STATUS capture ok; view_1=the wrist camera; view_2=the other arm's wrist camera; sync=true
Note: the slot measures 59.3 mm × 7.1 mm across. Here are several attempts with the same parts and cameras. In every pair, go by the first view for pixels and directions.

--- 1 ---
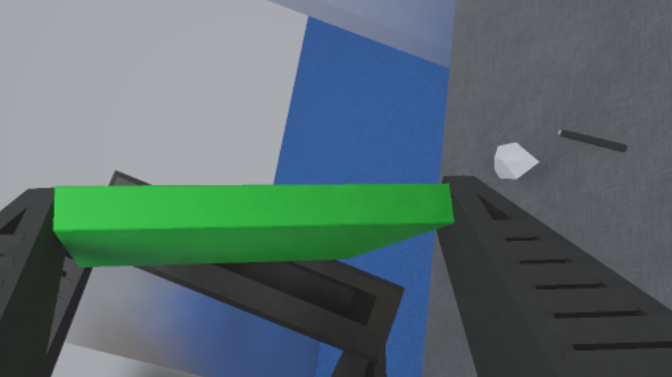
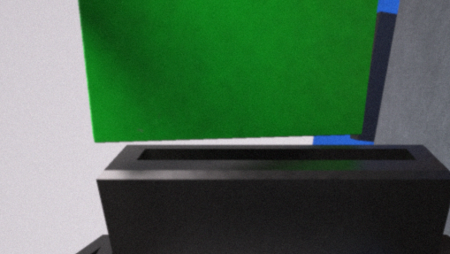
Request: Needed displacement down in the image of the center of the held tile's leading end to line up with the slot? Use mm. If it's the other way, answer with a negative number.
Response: 2.8
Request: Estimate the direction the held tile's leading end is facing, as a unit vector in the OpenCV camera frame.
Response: [-0.18, 0.27, 0.95]
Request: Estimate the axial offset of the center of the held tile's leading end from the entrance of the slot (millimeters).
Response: 4.1

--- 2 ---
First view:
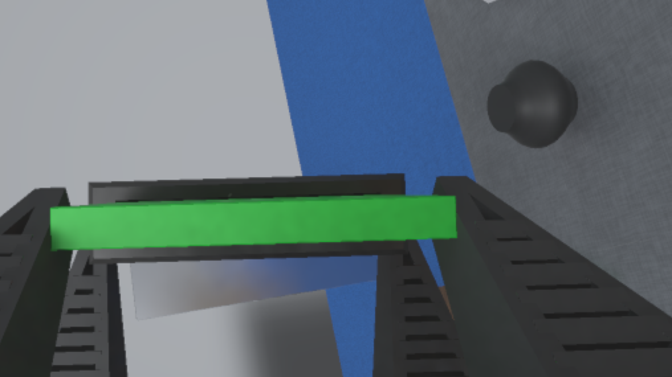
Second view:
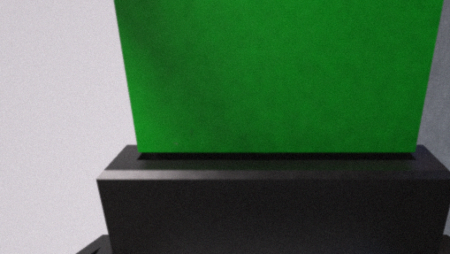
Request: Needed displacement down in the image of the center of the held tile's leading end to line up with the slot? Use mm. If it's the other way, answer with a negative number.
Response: 0.0
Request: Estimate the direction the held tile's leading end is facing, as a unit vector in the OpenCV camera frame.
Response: [-0.01, 0.05, 1.00]
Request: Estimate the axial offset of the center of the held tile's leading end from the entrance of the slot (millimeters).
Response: 1.4

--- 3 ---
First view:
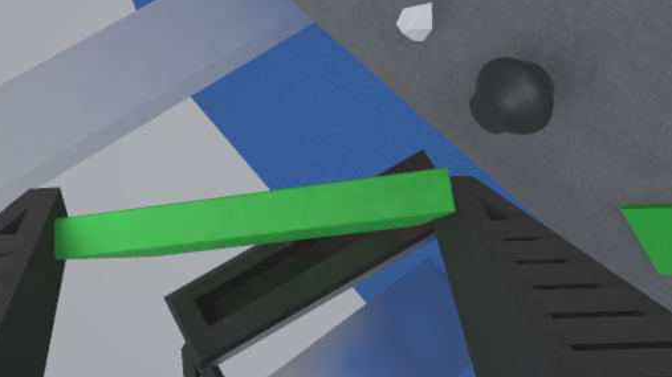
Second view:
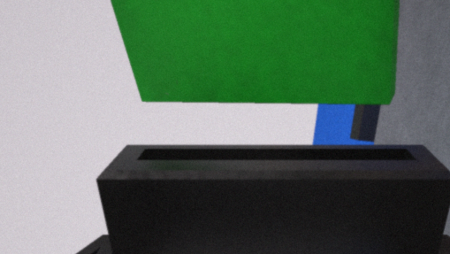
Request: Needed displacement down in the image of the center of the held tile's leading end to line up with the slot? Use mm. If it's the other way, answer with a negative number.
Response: 3.3
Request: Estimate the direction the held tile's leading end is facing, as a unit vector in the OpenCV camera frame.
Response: [0.17, 0.14, 0.98]
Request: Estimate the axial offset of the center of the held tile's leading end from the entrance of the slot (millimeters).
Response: 10.5

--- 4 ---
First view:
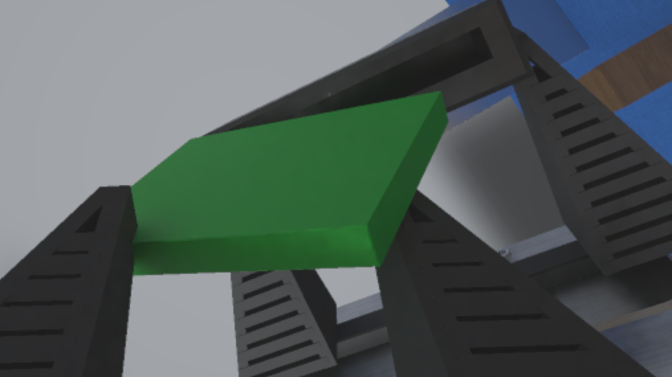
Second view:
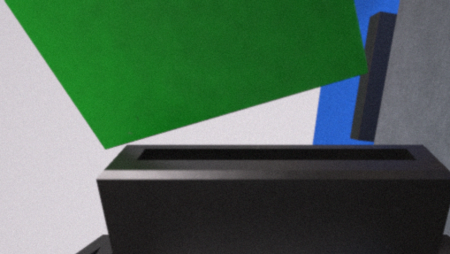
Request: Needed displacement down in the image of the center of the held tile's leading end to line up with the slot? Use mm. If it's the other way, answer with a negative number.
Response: -5.1
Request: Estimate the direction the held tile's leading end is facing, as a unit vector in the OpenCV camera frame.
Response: [0.44, -0.44, 0.78]
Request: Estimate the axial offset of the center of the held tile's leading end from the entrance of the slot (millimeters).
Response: 9.8
